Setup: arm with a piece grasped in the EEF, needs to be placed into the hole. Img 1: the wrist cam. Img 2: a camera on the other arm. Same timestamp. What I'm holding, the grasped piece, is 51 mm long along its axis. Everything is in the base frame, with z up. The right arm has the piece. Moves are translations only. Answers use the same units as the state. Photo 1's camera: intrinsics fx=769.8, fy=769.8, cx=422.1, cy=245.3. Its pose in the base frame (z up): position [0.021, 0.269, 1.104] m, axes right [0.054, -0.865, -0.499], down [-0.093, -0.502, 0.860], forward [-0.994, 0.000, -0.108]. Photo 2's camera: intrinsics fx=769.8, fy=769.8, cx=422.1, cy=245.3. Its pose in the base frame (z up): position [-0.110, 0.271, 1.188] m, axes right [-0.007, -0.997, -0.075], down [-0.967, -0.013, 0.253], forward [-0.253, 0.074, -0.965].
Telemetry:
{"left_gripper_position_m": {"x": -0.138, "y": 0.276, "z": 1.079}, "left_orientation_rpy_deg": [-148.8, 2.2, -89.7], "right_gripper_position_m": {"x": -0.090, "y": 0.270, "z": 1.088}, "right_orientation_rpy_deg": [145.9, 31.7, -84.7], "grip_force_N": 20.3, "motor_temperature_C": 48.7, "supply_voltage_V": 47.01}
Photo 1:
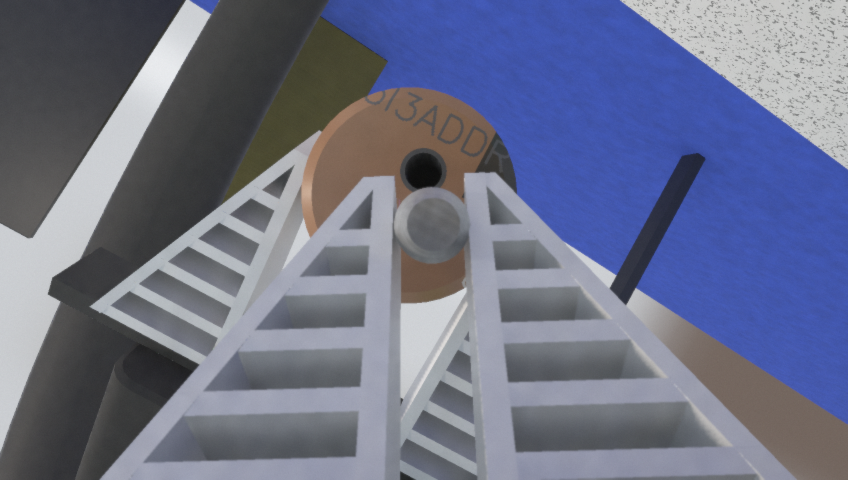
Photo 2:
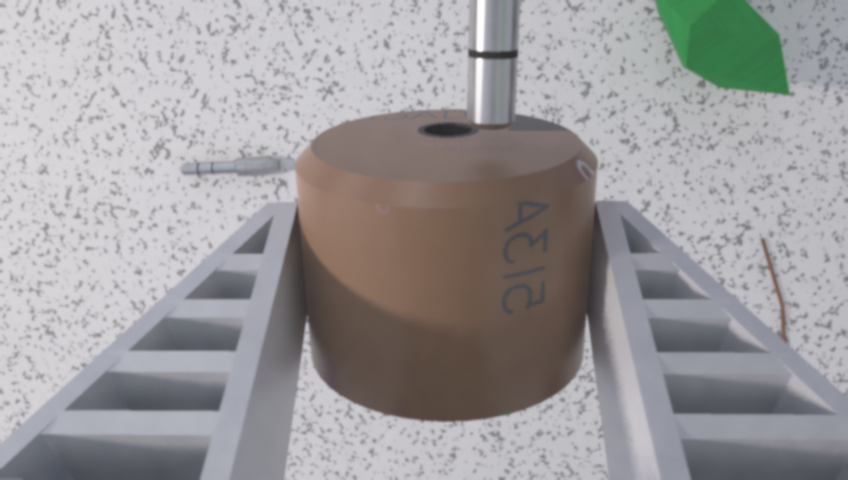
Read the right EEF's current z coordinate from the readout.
1.088 m
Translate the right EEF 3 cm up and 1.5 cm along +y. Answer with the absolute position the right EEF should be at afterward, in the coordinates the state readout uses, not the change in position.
{"x": -0.090, "y": 0.285, "z": 1.118}
